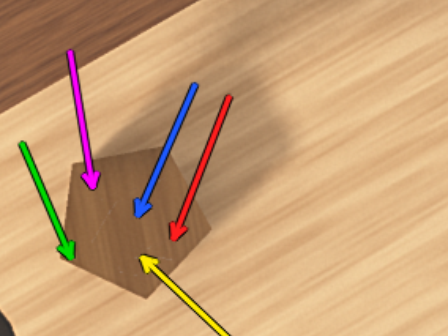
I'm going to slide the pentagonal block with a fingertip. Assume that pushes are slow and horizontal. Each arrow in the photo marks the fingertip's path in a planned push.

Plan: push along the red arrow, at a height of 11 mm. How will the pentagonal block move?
It slides, and turns clockwise by about 30° (seen from above).
